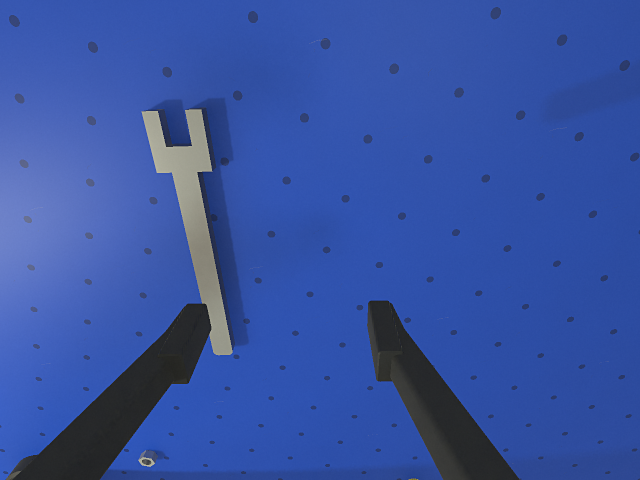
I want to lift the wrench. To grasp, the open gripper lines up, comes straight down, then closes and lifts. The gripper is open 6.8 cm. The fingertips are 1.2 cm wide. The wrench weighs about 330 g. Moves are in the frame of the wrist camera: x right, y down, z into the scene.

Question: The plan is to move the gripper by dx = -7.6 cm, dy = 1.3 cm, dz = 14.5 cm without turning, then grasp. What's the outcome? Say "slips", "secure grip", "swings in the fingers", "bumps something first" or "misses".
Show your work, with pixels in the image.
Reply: Open fingertips: (174, 294) and (254, 293)
Their height above the table: 0.2 cm
Way in: clear.
The fingers overlap it by 0.8 cm from their tips.
Width at the pads: 1.7 cm
Once gripped, the pads press on it head-on.
Weight: about 330 g
Center of mass: (201, 240), 5.3 cm horizontally from the middle of where it's gripped
The pads can hold that.
Answer: secure grip

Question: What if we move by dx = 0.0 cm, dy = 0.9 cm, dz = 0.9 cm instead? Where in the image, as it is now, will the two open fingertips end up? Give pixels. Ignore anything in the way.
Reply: (216, 330) and (364, 328)

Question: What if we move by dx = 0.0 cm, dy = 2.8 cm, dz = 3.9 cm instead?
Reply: (232, 352) and (357, 350)

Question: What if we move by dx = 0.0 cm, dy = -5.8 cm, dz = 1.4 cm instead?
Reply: (218, 186) and (363, 183)

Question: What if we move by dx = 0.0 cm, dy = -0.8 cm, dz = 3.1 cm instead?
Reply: (228, 288) and (359, 286)
